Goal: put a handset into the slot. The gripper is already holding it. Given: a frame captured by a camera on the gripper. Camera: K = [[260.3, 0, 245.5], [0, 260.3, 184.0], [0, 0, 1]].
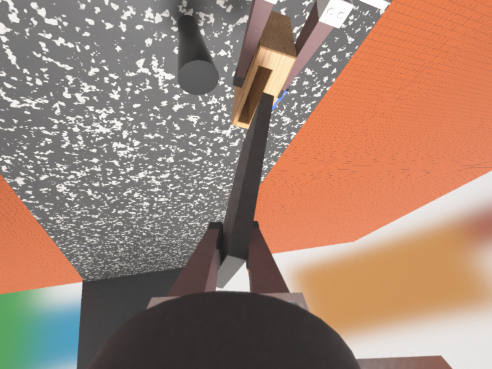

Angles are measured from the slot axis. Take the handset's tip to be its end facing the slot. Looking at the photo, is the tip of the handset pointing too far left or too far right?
It's pointing too far right.
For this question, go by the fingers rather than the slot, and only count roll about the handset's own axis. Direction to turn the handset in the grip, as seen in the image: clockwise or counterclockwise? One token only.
counterclockwise
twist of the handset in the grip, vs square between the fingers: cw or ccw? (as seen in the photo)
cw
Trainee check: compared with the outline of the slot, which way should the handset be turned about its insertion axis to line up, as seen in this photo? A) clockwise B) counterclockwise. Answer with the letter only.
A
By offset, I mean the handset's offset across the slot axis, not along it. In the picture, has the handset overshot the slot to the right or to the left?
It has overshot to the right.
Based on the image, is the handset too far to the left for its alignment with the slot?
No
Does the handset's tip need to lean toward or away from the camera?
It needs to lean toward the camera.
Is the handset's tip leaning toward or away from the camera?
It's leaning away from the camera.
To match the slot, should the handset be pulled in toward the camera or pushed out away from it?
Pulled in
